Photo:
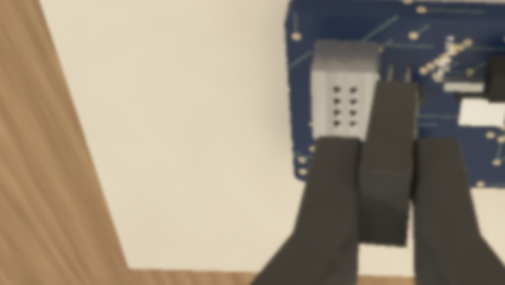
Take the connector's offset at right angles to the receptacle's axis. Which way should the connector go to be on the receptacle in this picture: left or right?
left

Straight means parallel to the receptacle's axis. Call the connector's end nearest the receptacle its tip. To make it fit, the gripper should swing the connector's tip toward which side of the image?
Left

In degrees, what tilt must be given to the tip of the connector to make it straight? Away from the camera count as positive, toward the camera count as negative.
-14°

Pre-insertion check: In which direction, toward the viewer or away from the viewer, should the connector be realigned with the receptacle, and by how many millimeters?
Away from the viewer, 8.9 mm
